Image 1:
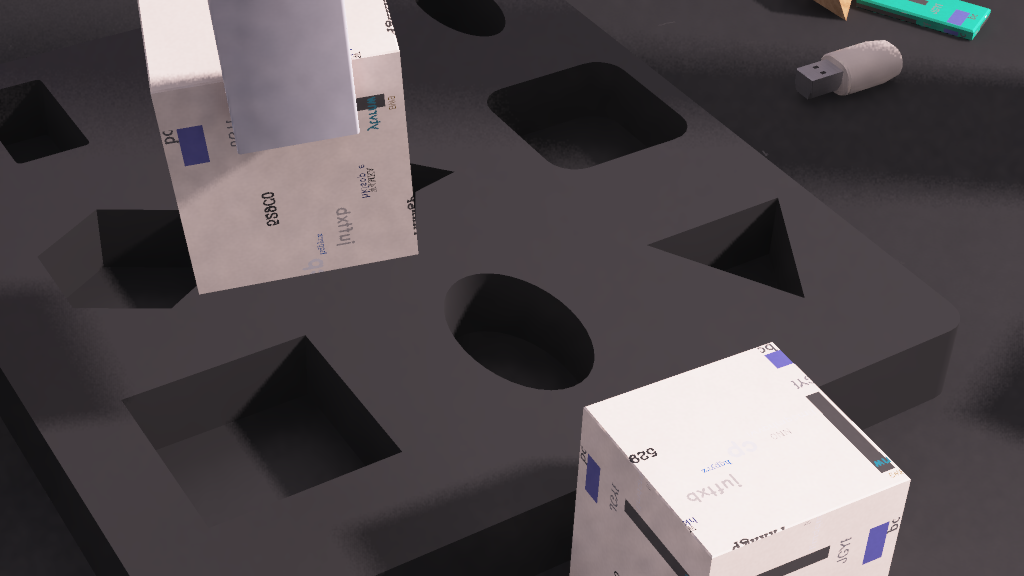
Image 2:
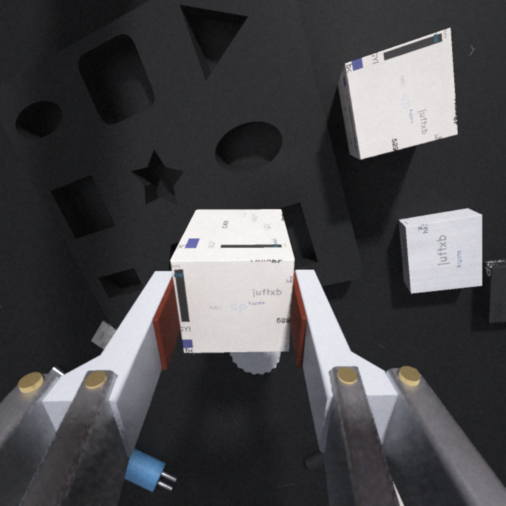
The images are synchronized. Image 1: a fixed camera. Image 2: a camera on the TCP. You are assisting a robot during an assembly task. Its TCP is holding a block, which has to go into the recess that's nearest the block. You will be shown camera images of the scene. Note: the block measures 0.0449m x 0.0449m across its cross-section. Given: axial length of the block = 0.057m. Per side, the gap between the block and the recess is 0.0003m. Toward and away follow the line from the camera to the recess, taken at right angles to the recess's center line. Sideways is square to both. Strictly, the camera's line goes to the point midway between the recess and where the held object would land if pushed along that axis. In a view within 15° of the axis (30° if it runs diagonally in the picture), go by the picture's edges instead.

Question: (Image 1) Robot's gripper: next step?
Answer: Tilt the block's tail end 5° to the right and 12° further from the camera, pivoting on its leading end. Turn it 19° anticlockwise, as seen from its tail end. Move the block 9.8 mm to the left and 17.3 mm nearer to the camera. Then push it straight in.
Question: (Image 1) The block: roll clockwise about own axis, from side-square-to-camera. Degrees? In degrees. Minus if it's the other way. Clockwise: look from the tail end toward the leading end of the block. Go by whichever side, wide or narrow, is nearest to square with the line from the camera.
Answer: -1
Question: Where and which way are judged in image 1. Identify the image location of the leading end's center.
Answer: [293, 195]
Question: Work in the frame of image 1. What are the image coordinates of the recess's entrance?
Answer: [260, 425]
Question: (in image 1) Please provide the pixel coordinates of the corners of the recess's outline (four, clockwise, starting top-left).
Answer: [121, 399], [305, 335], [402, 451], [208, 528]
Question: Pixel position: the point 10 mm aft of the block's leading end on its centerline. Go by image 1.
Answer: [288, 162]
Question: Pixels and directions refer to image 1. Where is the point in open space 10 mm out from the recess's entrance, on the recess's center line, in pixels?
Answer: [257, 391]
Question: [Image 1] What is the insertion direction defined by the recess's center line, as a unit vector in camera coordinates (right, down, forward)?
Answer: [-0.04, 0.79, 0.62]
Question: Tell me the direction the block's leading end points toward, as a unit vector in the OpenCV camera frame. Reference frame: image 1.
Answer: [0.02, 0.63, 0.77]
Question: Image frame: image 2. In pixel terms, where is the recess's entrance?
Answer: [278, 241]
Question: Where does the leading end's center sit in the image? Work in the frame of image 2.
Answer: [239, 247]
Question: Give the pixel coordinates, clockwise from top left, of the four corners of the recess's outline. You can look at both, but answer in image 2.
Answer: [238, 220], [300, 202], [318, 262], [259, 276]
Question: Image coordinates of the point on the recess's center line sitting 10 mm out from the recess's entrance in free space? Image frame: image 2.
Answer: [276, 246]
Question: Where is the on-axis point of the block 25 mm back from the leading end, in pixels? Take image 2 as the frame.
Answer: [238, 269]
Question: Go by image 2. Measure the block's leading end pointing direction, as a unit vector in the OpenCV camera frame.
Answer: [-0.02, -0.45, 0.89]
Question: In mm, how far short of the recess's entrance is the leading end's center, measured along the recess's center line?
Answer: 48.9 mm
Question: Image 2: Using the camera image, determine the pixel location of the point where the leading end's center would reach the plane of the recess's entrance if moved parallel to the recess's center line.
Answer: [256, 224]
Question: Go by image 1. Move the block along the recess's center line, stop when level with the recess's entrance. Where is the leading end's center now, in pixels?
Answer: [301, 371]
